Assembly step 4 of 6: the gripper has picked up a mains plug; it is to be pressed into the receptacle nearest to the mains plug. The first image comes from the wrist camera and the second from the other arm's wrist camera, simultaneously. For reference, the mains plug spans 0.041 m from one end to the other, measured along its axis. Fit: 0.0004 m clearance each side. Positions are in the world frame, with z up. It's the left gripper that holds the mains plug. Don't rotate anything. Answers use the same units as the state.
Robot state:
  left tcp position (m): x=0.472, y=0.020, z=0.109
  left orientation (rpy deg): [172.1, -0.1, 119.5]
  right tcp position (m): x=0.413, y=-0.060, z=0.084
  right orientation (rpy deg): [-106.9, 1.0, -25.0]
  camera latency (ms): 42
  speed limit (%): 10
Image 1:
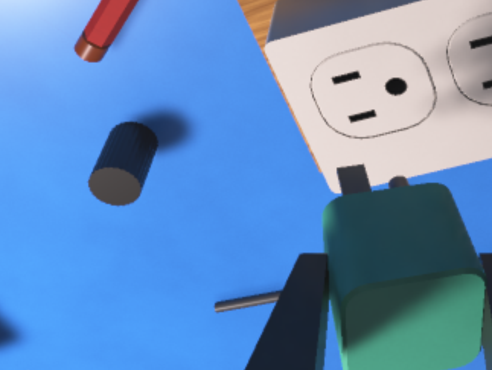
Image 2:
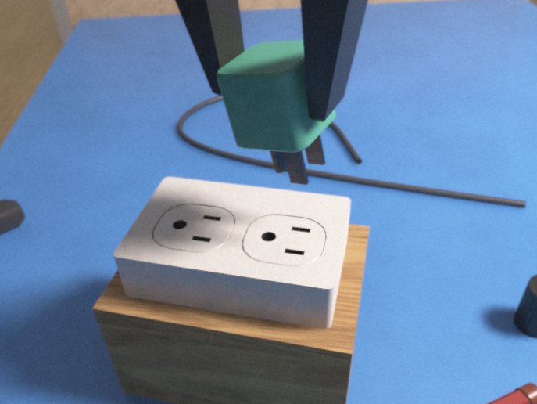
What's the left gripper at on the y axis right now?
0.020 m

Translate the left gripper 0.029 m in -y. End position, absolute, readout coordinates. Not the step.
x=0.472, y=-0.009, z=0.109
